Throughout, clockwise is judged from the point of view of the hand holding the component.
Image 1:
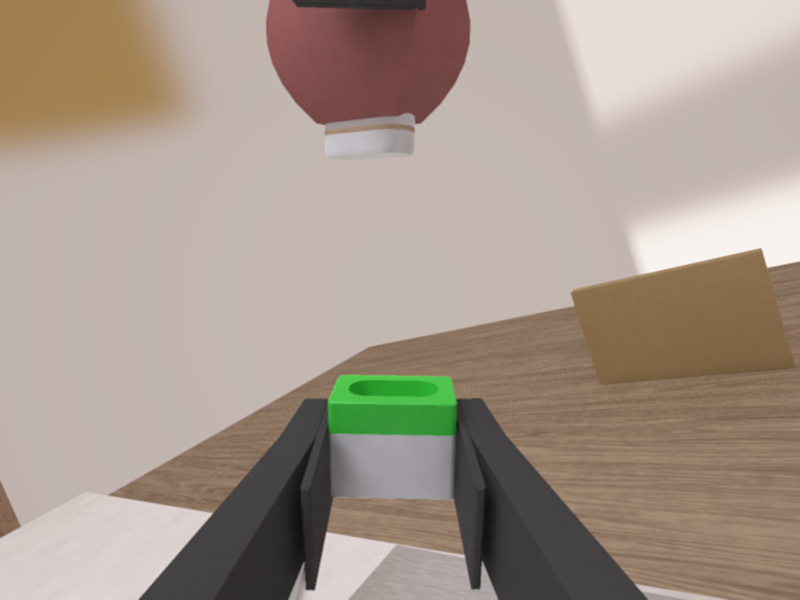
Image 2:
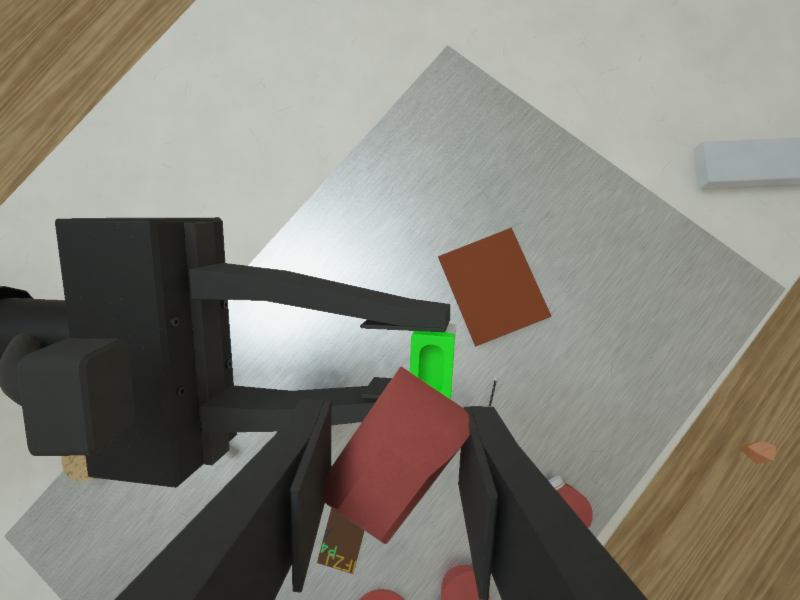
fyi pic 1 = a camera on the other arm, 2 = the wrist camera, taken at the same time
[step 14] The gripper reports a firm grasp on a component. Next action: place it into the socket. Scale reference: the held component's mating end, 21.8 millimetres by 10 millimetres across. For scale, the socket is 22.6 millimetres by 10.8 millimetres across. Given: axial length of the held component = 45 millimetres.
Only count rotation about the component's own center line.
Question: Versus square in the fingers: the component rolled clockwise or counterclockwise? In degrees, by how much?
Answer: Clockwise, 31°
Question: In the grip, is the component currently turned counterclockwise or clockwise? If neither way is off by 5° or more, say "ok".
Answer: Clockwise
